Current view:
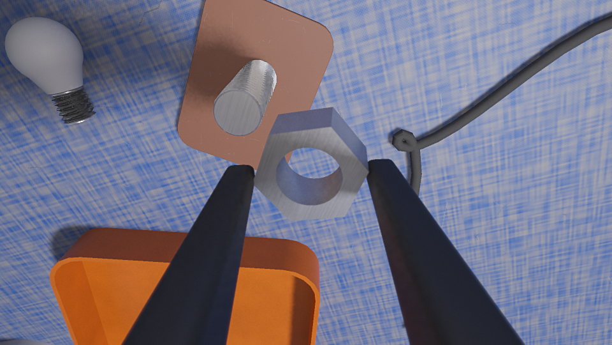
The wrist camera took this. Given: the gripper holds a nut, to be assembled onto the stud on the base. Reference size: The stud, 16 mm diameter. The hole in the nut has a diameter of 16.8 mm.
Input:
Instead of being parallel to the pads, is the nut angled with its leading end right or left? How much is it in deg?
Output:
Right, 6 deg
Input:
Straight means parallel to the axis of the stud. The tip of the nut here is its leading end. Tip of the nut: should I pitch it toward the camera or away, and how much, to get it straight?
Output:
Away, 4°
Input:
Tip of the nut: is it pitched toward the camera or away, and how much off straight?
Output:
Toward, 4°
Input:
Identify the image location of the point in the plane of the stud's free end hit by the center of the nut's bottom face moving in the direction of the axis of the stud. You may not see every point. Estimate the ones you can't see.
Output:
(313, 132)
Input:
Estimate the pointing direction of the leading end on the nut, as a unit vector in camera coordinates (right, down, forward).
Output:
[0.10, -0.51, 0.86]
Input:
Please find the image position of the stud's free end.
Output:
(237, 114)
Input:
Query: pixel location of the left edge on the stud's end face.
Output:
(214, 107)
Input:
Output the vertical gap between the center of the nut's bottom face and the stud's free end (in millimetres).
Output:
16.0 mm
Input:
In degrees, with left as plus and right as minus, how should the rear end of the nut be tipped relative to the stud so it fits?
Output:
-4°
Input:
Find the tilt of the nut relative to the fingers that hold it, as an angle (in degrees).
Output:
6 deg
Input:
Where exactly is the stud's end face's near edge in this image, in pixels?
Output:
(241, 92)
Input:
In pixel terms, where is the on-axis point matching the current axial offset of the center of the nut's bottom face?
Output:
(225, 132)
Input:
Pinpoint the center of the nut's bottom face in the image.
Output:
(313, 153)
